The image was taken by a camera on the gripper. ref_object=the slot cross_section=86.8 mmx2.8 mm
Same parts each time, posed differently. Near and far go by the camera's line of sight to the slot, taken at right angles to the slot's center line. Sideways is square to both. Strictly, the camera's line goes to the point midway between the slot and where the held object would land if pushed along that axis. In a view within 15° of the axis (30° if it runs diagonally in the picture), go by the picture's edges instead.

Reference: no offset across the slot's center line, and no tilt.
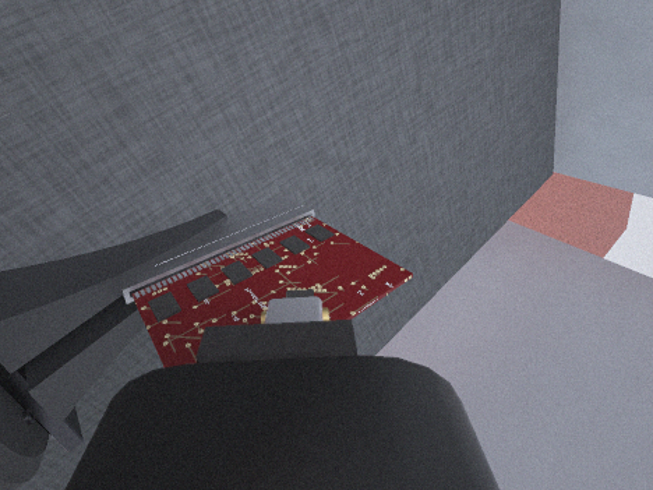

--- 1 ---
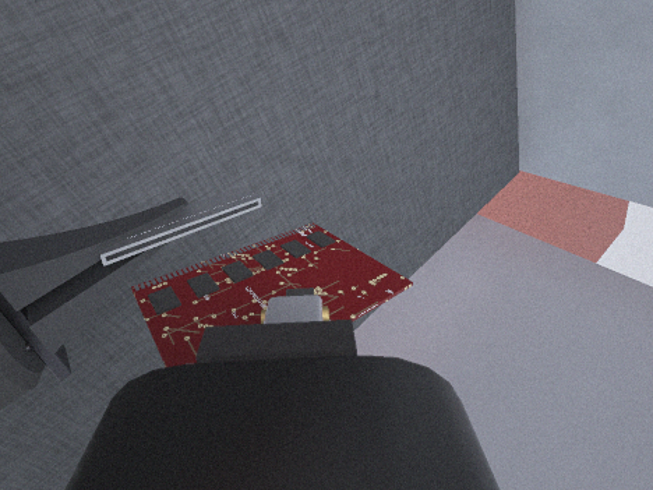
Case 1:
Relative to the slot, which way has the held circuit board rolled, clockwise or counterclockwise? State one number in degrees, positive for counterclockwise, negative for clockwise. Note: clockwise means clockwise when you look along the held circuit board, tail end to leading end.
-4
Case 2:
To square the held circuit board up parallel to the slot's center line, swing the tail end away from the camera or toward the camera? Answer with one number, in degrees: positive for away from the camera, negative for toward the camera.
0
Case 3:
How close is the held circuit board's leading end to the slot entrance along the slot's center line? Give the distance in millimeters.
52.4 mm

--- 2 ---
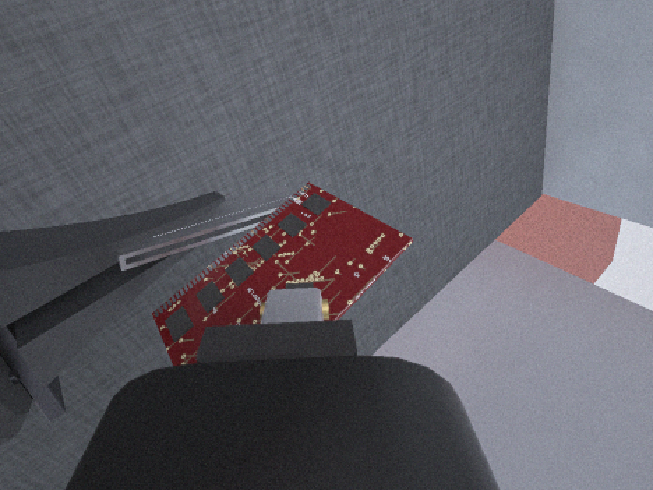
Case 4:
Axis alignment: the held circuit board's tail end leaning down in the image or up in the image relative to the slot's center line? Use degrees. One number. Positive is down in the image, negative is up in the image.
3
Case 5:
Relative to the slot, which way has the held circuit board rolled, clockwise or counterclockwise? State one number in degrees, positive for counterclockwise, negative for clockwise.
27
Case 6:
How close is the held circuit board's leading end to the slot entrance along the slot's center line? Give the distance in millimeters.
6.7 mm

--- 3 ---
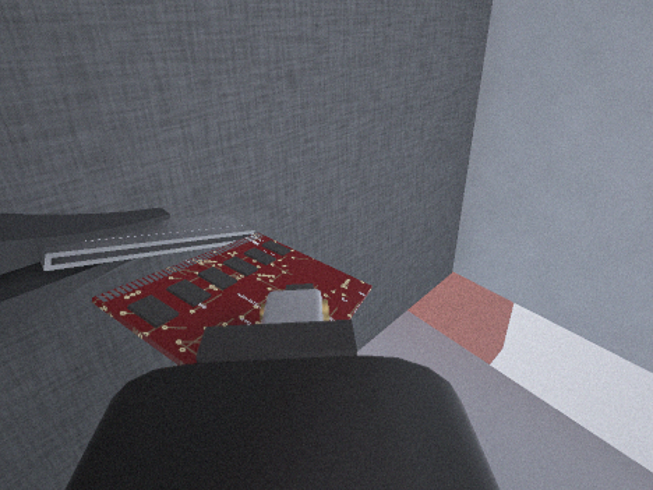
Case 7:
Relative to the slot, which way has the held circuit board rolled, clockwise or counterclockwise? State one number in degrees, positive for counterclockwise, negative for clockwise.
-1
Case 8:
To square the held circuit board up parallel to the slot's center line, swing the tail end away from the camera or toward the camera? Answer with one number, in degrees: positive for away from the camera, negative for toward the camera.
-16
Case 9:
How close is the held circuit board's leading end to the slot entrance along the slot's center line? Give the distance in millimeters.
22.1 mm

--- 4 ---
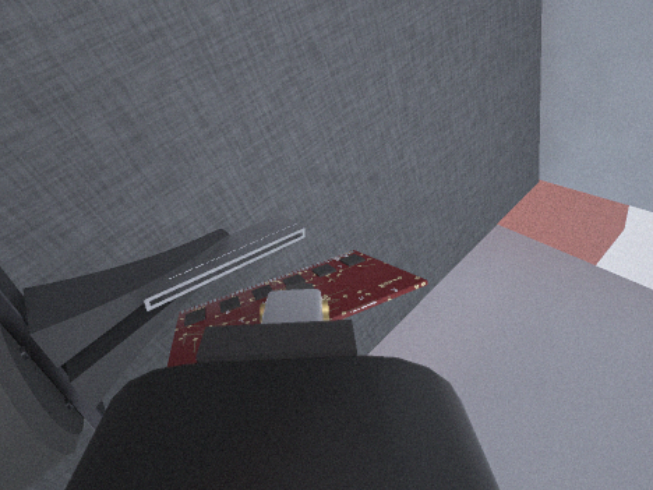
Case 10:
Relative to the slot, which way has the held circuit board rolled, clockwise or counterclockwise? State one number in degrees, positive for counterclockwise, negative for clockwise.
1
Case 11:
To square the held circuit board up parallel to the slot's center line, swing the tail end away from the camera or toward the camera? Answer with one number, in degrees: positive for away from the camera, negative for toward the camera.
29
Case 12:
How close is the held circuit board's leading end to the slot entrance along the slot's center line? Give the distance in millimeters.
26.4 mm

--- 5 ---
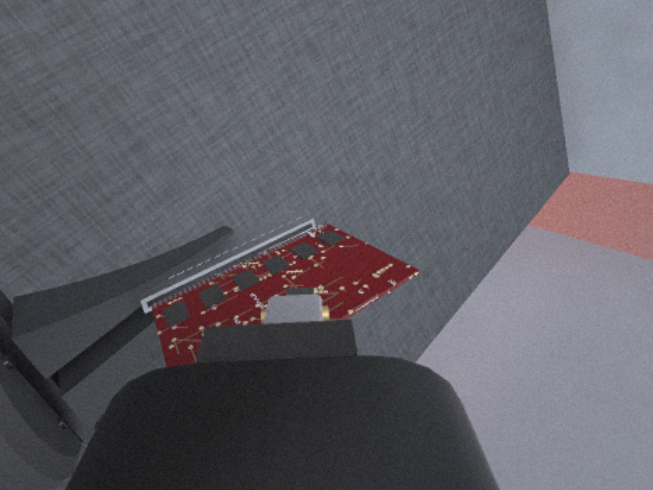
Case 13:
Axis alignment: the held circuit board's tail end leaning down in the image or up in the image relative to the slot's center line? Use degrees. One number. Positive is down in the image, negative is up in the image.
4
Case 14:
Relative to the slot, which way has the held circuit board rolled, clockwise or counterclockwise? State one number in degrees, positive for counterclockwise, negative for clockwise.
2
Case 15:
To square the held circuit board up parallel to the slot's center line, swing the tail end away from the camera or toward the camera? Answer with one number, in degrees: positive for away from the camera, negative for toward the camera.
4
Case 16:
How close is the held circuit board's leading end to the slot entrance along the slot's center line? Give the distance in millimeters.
9.4 mm

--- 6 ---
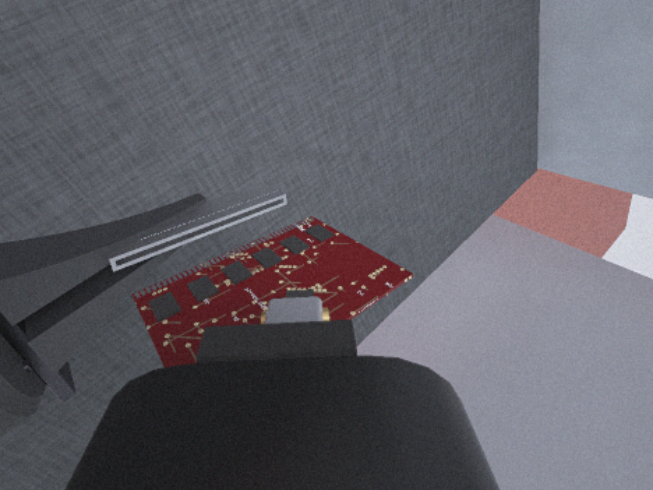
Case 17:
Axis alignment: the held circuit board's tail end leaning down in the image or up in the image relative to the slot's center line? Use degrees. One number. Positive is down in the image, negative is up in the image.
0
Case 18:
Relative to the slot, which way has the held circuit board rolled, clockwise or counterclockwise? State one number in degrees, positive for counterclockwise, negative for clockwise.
0
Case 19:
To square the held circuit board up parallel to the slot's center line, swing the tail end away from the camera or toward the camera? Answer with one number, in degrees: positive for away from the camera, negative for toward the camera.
0
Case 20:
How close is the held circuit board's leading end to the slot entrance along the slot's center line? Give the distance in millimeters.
26.1 mm

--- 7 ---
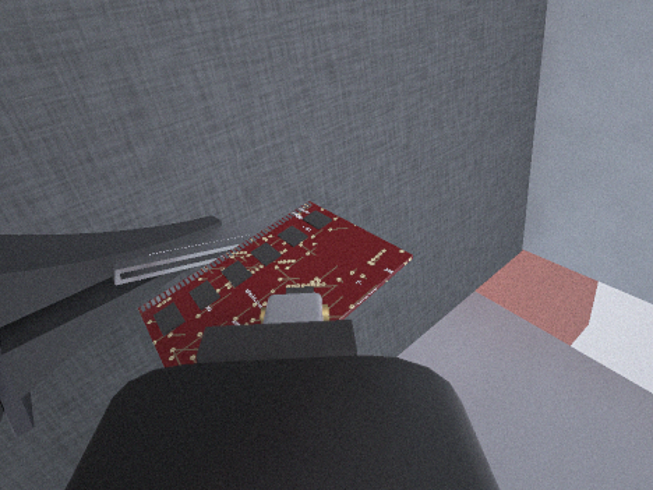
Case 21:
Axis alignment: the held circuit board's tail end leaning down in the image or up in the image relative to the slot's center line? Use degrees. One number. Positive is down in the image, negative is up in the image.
0
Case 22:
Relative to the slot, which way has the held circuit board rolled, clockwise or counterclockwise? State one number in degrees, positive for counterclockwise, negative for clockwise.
23
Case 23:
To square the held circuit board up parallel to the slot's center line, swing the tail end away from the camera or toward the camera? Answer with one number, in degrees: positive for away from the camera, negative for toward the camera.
-1
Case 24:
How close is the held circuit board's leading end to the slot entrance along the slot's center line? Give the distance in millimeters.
8.9 mm
